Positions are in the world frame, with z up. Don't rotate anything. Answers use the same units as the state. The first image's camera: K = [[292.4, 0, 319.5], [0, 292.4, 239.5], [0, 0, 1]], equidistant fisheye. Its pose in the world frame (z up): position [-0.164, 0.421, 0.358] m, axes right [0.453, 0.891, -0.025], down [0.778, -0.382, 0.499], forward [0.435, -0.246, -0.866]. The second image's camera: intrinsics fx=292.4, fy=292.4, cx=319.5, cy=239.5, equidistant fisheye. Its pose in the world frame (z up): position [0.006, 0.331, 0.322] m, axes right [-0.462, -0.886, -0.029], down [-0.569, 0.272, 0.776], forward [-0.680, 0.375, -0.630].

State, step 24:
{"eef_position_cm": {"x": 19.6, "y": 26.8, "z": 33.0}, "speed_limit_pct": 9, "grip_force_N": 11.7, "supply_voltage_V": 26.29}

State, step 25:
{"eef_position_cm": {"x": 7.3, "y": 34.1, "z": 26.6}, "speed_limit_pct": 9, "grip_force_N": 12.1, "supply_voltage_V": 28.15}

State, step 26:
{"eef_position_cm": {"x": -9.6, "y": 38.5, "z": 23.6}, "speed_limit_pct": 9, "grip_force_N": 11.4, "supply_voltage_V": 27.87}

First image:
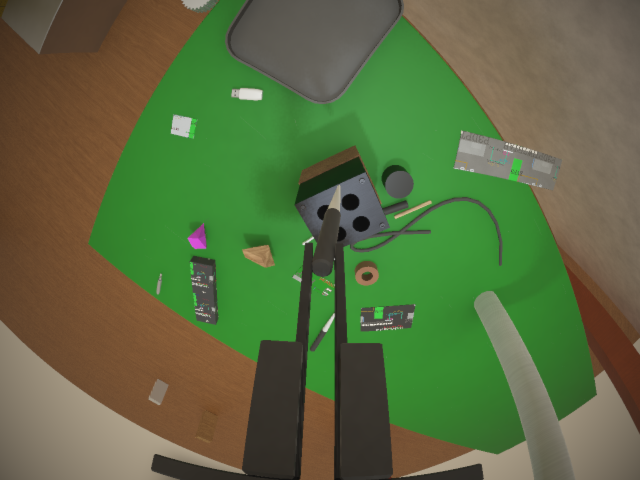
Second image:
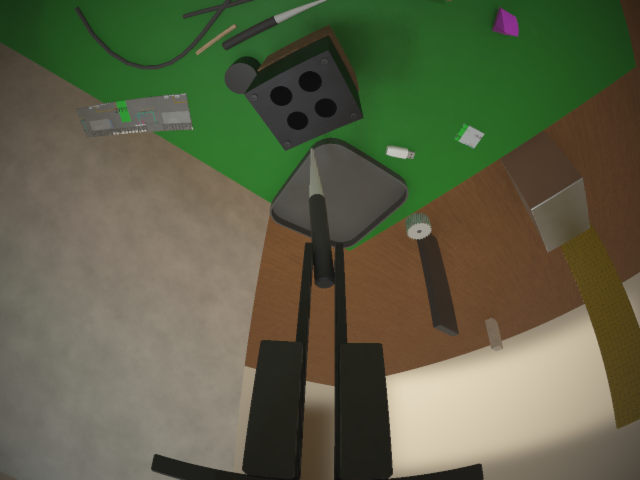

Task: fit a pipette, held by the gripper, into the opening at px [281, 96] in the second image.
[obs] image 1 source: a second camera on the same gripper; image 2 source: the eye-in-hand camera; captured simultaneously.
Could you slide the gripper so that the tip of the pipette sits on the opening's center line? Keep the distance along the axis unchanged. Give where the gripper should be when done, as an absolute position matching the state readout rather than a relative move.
{"x": -5.3, "y": 38.6, "z": 23.6}

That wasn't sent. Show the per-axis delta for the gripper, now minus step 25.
{"x": -16.9, "y": 4.4, "z": -3.0}
